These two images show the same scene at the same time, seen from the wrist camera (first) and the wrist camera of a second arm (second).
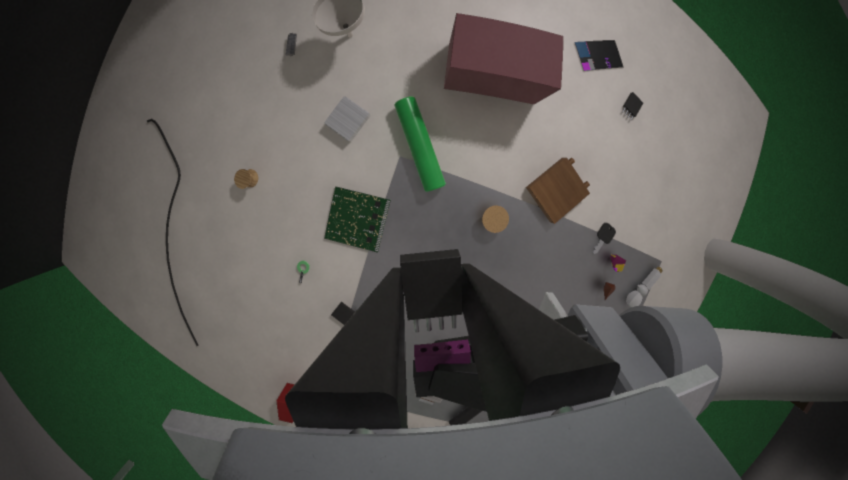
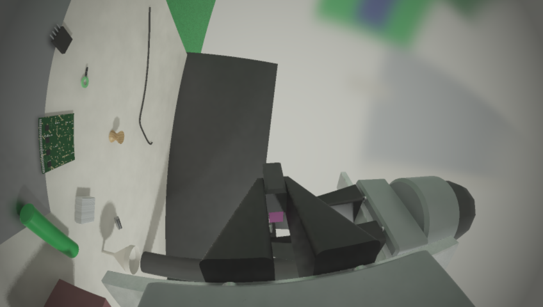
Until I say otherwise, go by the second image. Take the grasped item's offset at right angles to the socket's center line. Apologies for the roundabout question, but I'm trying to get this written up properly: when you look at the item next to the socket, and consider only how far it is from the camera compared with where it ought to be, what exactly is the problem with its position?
It's too far from the camera
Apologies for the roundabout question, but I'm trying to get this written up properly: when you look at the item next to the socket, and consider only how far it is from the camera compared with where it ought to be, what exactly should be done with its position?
Move it closer to the camera
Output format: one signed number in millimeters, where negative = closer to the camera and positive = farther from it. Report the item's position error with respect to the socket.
1.7
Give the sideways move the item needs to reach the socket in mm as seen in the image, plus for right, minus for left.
+2.9 mm
